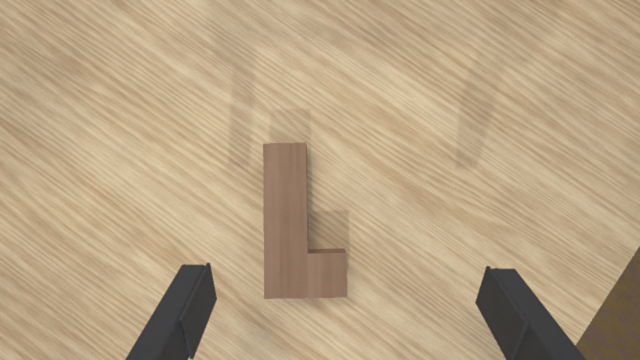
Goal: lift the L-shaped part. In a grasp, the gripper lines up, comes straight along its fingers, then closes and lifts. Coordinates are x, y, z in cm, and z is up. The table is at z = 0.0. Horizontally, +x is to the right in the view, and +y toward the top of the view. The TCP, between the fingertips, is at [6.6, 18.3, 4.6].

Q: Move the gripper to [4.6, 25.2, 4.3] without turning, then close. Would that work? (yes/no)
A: no

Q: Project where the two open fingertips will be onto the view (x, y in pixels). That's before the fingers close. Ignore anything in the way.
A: [171, 115] and [423, 117]

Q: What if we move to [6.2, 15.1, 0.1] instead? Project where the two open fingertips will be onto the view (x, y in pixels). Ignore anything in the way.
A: [234, 319] and [433, 322]

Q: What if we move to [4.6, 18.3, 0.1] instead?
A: [205, 260] and [401, 262]

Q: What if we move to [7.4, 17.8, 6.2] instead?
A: [220, 308] and [527, 312]

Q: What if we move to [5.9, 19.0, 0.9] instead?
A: [224, 249] and [429, 252]

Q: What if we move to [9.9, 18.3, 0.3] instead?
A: [301, 261] and [501, 263]

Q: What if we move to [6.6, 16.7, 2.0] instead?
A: [231, 300] and [454, 303]
